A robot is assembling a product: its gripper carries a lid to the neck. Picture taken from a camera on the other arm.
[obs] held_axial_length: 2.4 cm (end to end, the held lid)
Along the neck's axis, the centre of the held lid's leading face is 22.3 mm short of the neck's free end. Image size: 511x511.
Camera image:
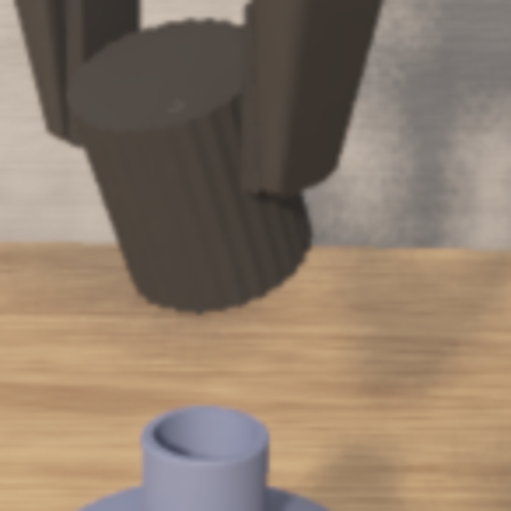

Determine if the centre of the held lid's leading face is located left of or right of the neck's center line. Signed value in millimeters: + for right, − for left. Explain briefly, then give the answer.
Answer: Lower end at (221, 252), neck at (205, 433)
Gap along the axis ≈ 22.3 mm
Pushed straight on, it lands at (219, 430)
Its miss has a component of 13.6 px right
Scale that way ≈ 8.59 px/mm
Offset = 13.6 / 8.59 = 1.6 mm
So: +1.6

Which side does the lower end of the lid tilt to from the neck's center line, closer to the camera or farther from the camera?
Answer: Farther

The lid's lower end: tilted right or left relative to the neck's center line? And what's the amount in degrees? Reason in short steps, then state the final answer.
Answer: Lower end at (221, 252)
20 mm back along its center line: (175, 103)
If it were straight, that would be at (224, 77)
The difference has a component of 47.9 px left
At about 9.5 px/mm, that's 47.9 / 9.5 = 5.0 mm
Its top leans asin(5.0 / 20) = 14° that way, so its lower end points right
So: Right, 14°
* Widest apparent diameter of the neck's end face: 128 px
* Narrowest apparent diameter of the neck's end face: 58 px
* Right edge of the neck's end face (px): (269, 433)
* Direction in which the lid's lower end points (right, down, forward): [0.19, 0.75, 0.63]
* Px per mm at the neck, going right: 8.6
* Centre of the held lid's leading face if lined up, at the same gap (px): (207, 254)
